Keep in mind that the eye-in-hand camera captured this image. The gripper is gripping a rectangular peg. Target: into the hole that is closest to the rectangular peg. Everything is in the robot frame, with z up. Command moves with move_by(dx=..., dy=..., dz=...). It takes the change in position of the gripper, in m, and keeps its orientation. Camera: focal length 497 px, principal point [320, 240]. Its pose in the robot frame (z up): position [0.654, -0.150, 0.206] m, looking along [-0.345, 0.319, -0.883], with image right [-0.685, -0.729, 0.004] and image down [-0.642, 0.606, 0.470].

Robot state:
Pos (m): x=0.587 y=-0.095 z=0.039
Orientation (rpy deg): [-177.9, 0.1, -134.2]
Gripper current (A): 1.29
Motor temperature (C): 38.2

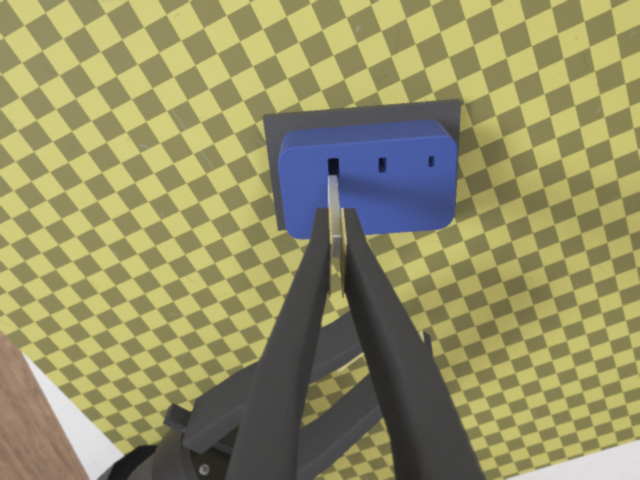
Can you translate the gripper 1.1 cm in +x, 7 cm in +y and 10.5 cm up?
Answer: move_by(dx=0.011, dy=0.070, dz=0.105)
